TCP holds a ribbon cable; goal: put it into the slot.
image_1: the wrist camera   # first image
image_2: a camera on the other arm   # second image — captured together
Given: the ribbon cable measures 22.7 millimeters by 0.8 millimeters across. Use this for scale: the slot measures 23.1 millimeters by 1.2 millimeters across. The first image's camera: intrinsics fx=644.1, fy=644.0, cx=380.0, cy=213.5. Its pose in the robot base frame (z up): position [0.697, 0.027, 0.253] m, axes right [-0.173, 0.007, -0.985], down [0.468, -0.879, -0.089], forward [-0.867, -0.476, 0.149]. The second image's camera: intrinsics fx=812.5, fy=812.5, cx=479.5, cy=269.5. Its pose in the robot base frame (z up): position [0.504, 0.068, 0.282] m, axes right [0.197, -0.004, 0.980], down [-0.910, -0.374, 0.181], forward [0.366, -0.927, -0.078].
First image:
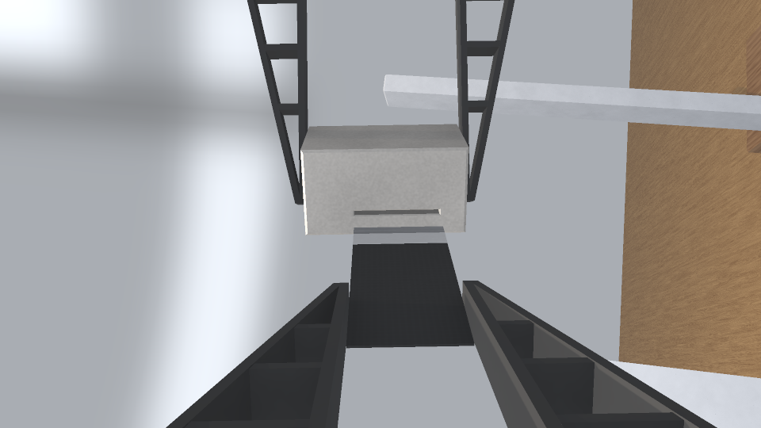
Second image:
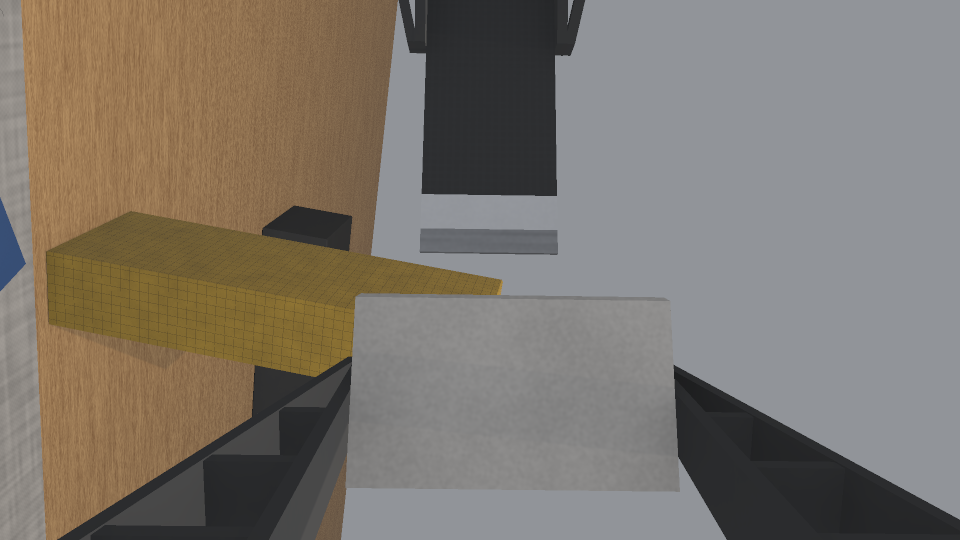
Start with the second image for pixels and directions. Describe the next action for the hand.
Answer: It's lined up and straight, so guide it straight in.
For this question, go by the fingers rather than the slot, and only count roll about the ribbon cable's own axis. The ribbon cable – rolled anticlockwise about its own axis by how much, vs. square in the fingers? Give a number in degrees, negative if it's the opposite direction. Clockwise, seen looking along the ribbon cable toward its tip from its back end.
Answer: 0
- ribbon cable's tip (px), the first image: (398, 228)
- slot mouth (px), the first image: (396, 212)
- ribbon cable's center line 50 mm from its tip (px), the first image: (409, 334)
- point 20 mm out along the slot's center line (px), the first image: (399, 242)
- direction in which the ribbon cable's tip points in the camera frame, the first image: [-0.01, -0.37, 0.93]
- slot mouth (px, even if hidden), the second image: (488, 319)
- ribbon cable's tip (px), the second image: (488, 253)
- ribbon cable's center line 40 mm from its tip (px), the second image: (490, 36)
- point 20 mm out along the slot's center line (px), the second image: (489, 202)
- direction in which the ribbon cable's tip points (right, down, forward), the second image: [-0.01, 0.97, -0.26]
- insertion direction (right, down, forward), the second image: [-0.01, 0.97, -0.26]
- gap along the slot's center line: 11 mm
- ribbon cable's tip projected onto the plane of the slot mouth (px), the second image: (488, 319)
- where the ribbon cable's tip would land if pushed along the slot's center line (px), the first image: (396, 212)
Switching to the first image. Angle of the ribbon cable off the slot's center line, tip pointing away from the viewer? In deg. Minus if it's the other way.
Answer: 0
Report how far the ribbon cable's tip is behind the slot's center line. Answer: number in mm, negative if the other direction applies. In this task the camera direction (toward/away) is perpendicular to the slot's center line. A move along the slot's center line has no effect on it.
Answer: 0
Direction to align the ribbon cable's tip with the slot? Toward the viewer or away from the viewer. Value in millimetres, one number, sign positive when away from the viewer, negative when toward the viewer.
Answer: 0
